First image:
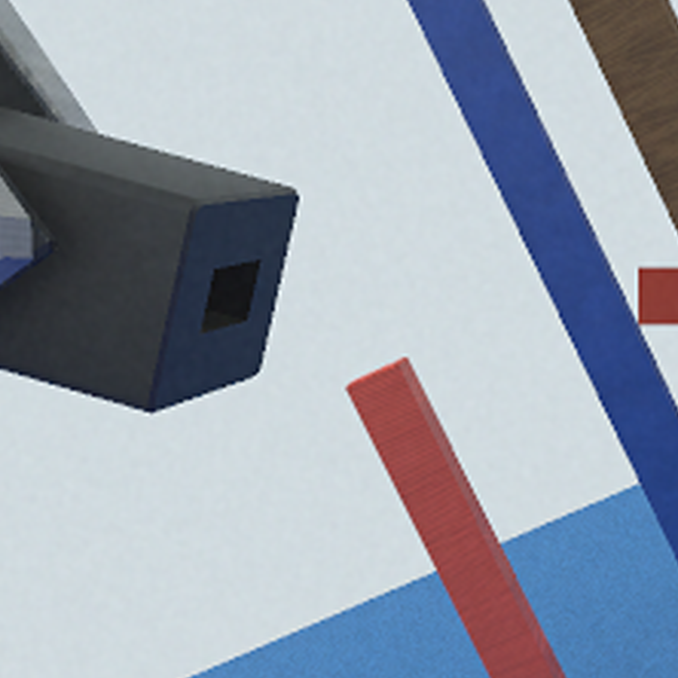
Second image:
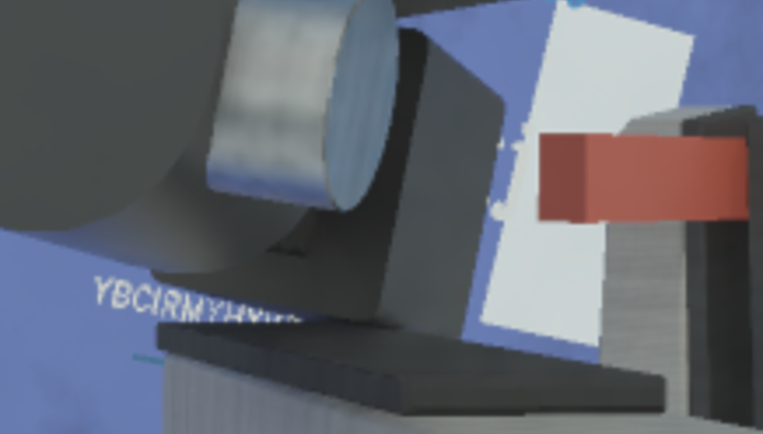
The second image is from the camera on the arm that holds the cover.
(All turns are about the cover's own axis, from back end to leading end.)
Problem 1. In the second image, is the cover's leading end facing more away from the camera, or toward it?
away
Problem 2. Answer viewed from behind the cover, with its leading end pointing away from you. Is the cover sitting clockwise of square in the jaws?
yes
